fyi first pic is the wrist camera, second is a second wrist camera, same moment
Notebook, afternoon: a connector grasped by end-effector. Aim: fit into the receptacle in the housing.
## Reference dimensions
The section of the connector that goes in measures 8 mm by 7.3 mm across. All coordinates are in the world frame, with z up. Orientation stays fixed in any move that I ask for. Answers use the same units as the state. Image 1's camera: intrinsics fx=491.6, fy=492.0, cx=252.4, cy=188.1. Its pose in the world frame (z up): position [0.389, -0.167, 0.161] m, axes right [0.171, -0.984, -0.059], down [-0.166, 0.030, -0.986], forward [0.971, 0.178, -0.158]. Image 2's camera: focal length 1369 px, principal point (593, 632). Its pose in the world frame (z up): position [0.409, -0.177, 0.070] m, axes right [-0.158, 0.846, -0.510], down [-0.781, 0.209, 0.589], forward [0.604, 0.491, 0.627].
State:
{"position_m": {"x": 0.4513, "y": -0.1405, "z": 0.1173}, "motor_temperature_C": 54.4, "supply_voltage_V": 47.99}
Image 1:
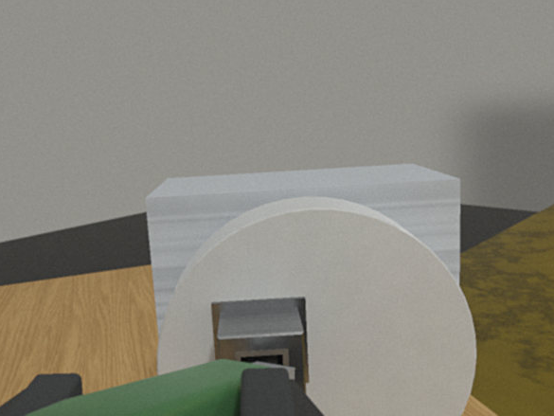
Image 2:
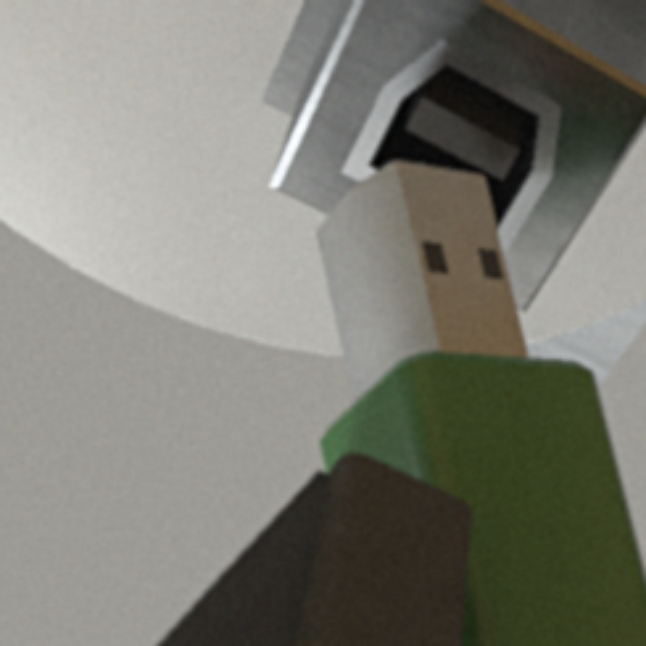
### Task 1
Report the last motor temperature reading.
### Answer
54.4 C

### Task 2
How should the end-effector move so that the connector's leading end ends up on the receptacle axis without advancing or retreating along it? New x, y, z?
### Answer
{"x": 0.4509, "y": -0.1382, "z": 0.1160}
